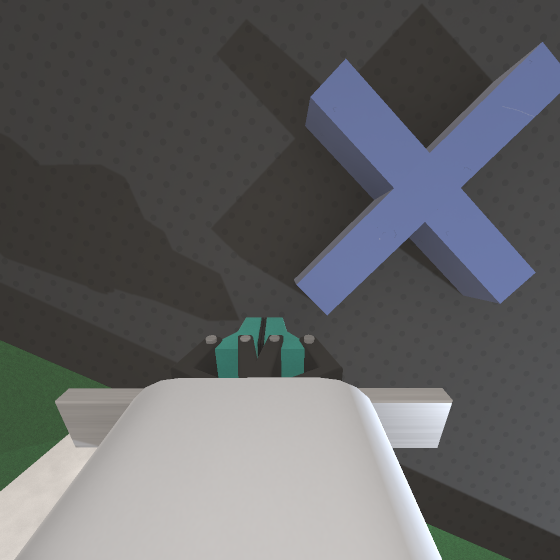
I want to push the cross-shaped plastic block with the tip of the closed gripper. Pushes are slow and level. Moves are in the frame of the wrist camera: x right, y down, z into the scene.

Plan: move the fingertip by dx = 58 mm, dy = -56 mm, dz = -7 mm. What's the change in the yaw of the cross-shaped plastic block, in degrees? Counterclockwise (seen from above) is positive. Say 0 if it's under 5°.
0
